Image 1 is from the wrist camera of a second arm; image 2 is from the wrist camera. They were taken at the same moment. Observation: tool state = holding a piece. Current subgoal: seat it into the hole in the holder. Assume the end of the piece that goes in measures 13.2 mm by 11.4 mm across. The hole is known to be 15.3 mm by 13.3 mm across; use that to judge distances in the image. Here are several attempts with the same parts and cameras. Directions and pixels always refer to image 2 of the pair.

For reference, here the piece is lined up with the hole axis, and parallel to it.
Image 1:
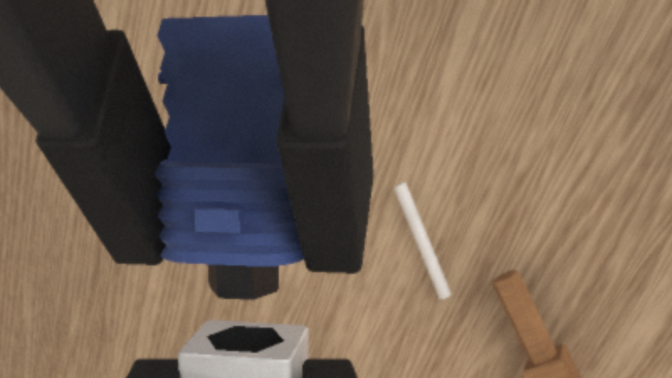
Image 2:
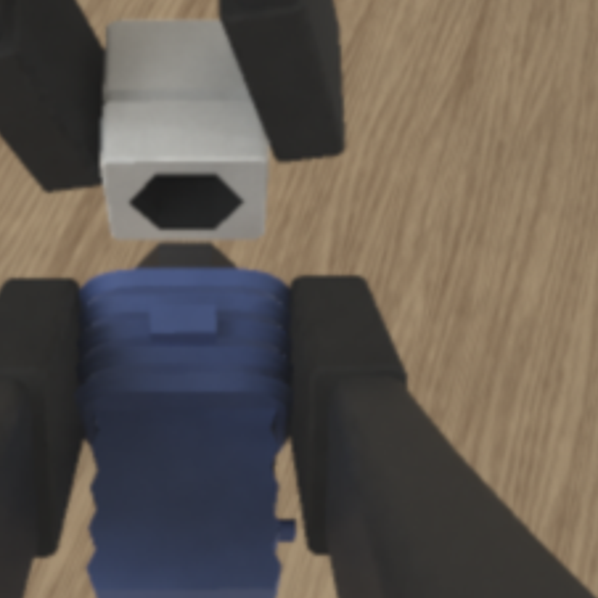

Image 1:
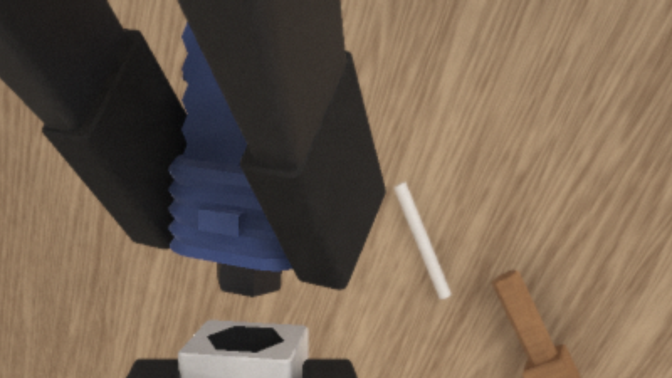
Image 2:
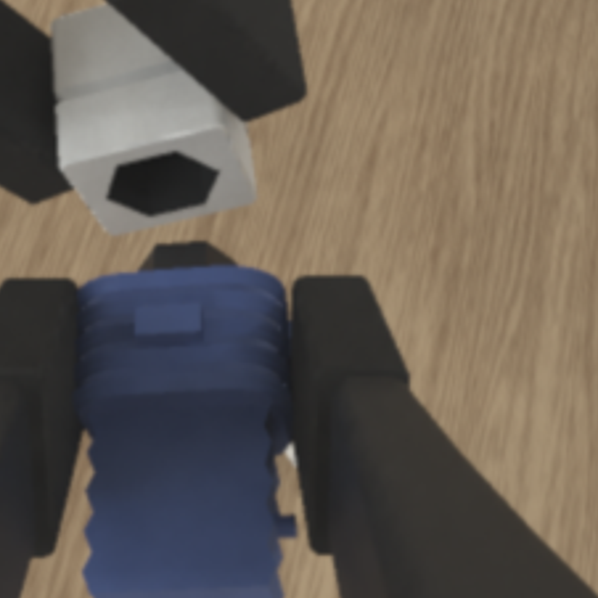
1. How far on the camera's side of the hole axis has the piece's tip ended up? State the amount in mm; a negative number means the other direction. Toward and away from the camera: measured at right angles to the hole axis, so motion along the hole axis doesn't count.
-5.6
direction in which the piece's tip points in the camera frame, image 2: [-0.01, -0.90, 0.43]

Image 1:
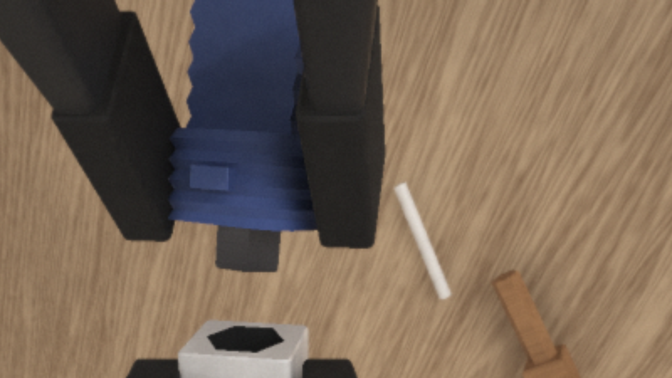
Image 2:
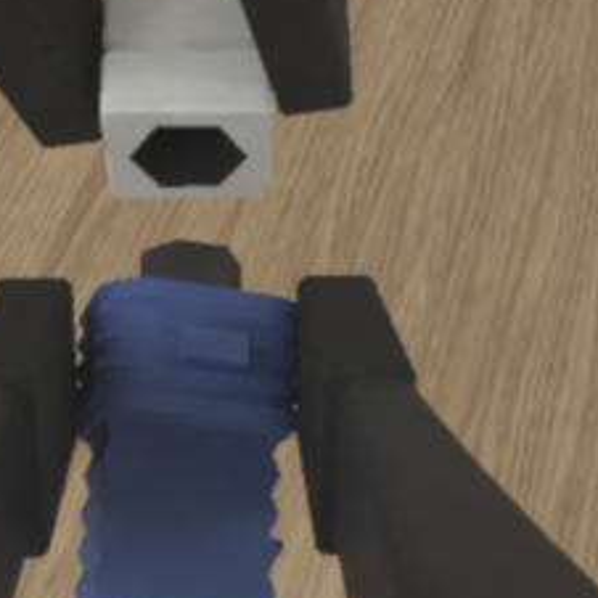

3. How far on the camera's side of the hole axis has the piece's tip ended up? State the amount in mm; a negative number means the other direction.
-4.2
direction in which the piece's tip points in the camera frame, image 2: [0.05, -0.96, 0.27]
